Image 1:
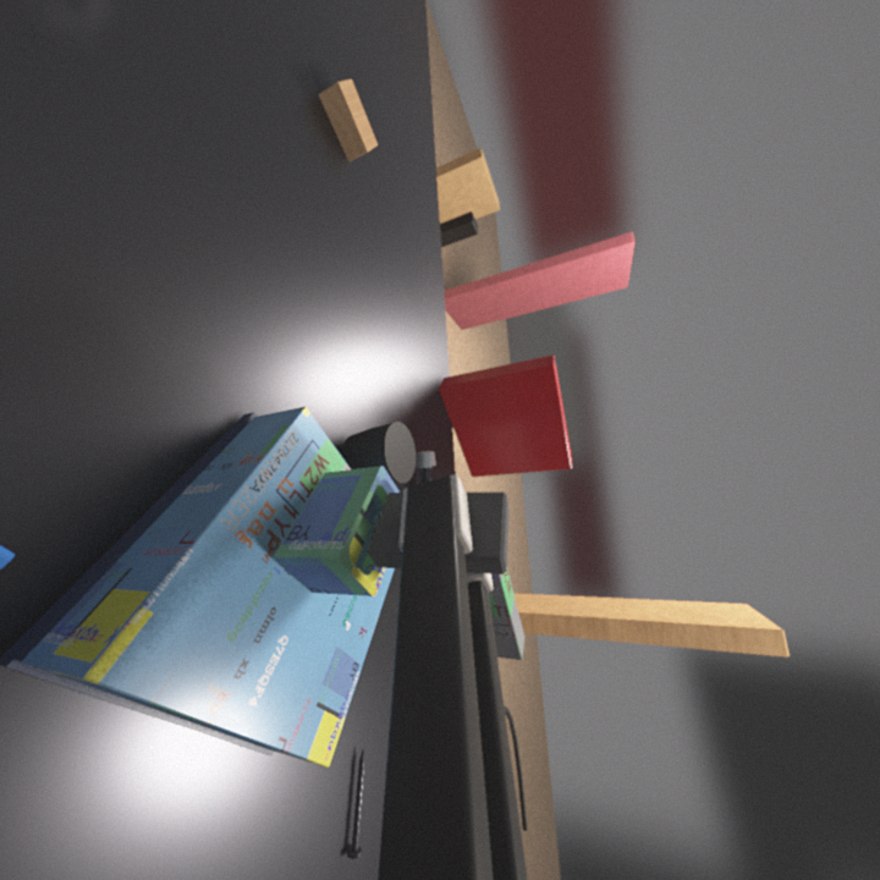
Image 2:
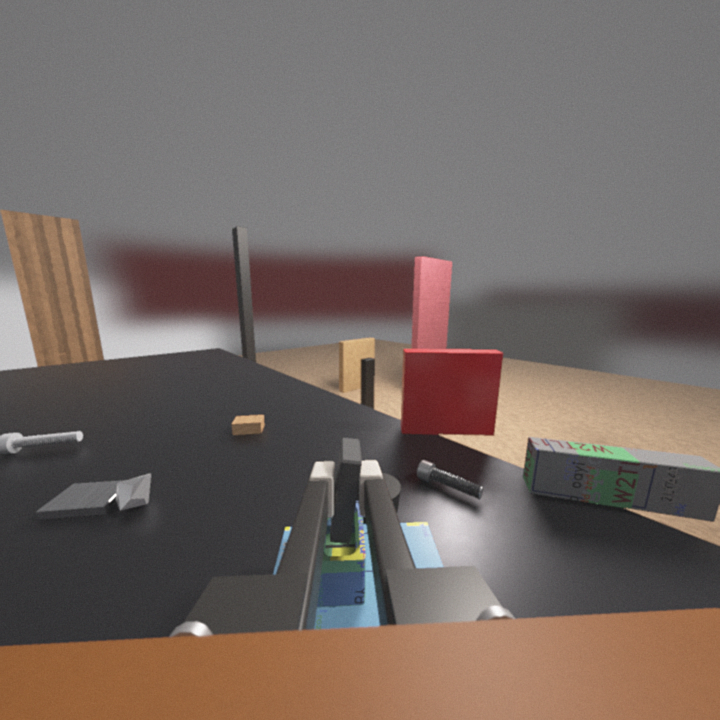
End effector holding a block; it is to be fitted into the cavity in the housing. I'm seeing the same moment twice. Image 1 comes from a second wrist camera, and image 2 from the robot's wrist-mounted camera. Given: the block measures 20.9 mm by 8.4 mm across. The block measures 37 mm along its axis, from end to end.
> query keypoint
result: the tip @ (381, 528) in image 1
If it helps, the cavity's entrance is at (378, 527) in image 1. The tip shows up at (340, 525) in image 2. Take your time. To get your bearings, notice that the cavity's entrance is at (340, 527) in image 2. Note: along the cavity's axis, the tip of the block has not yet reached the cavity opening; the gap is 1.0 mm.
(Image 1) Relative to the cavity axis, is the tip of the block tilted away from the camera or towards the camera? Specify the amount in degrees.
towards, 7.6 degrees
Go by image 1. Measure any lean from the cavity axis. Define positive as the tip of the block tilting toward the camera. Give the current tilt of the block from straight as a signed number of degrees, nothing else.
7.6
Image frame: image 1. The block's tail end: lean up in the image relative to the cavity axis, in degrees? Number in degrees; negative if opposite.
-2.6
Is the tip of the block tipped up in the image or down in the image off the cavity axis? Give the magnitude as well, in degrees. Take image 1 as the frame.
up, 2.6 degrees
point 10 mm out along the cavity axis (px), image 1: (408, 526)
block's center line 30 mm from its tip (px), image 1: (482, 530)
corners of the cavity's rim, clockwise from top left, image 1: (383, 480), (400, 506), (373, 580), (350, 554)
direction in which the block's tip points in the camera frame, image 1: [-0.96, 0.05, 0.28]
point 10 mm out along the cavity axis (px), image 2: (340, 507)
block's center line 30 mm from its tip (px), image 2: (349, 463)
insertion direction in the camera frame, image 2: [0.00, 0.98, 0.21]
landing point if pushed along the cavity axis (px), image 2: (340, 527)
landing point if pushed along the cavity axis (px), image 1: (378, 528)
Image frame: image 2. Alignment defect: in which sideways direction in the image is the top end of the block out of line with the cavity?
Right
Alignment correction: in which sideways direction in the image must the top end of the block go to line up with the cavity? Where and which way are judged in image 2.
Left
